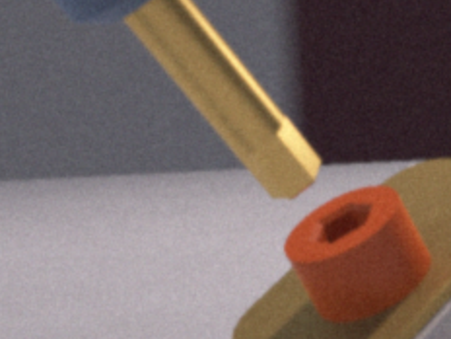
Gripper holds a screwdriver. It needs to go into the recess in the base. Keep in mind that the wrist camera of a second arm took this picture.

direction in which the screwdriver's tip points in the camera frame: [0.59, 0.72, 0.37]

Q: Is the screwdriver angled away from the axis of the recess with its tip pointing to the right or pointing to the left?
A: right
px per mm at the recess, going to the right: 6.3

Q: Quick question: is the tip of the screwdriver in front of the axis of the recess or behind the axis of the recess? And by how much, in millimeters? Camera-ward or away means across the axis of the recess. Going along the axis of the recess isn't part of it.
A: in front, 10 mm
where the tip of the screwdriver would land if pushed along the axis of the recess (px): [338, 254]
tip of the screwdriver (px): [298, 182]
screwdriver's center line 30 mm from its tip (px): [175, 30]
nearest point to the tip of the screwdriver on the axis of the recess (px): [302, 152]
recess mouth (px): [340, 222]
